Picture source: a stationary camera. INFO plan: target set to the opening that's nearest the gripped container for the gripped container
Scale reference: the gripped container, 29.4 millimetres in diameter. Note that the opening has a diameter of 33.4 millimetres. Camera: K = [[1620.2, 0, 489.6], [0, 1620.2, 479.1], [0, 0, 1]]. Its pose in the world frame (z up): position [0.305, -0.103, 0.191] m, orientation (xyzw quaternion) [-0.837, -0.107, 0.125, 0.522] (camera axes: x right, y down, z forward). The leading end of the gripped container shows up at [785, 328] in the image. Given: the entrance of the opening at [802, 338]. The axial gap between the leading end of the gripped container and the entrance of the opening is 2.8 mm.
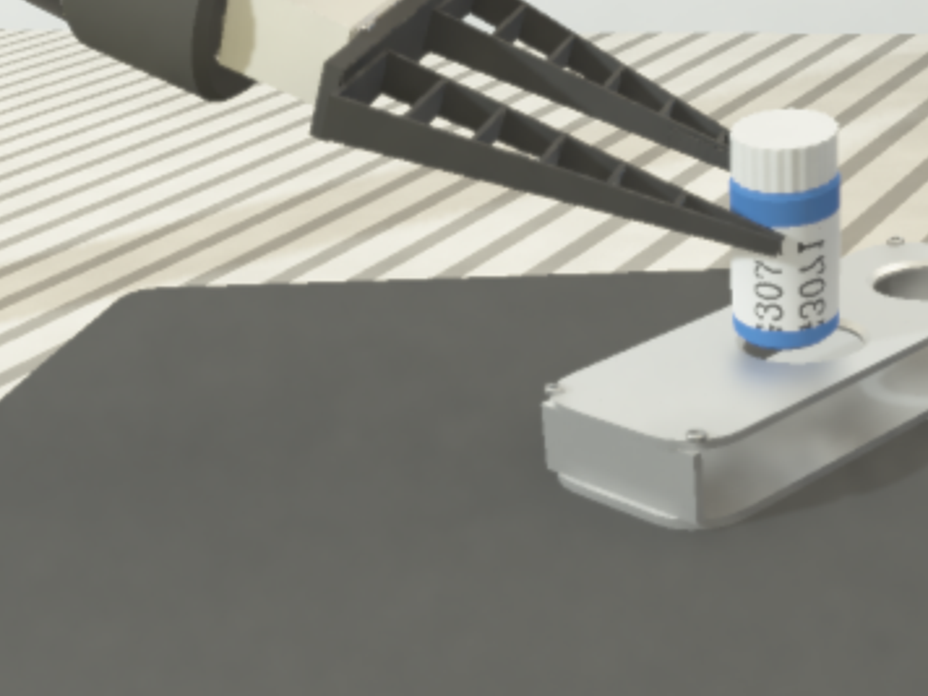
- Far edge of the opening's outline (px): [802, 317]
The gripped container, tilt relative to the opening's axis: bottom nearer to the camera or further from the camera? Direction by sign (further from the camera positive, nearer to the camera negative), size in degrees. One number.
8
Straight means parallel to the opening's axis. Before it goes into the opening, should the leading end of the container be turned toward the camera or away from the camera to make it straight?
toward
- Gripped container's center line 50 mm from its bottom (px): [784, 161]
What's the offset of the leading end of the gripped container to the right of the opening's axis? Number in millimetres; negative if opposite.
-5
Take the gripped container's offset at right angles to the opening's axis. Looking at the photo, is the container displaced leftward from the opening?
Yes
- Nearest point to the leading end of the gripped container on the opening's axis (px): [802, 329]
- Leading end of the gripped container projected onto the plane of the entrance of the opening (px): [786, 337]
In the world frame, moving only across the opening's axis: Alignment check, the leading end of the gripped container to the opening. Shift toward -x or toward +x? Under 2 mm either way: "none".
+x
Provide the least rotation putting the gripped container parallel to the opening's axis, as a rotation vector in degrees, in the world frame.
[-8, -2, 0]
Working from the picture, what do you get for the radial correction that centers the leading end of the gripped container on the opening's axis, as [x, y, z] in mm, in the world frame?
[4.7, -0.4, 0.0]
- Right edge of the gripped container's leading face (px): [831, 327]
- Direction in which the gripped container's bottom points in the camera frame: [0.11, 0.83, 0.55]
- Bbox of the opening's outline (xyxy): [742, 317, 863, 360]
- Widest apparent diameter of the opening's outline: 121 px
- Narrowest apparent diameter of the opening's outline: 42 px
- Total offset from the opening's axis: 5 mm
